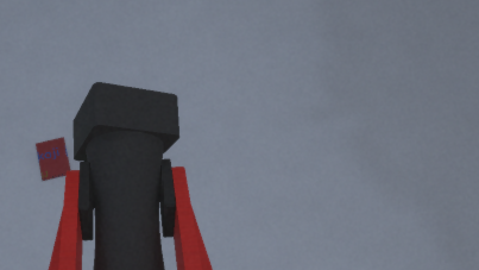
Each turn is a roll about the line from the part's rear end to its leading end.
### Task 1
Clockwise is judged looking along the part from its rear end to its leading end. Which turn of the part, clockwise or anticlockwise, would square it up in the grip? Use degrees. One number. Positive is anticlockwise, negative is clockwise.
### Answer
+20
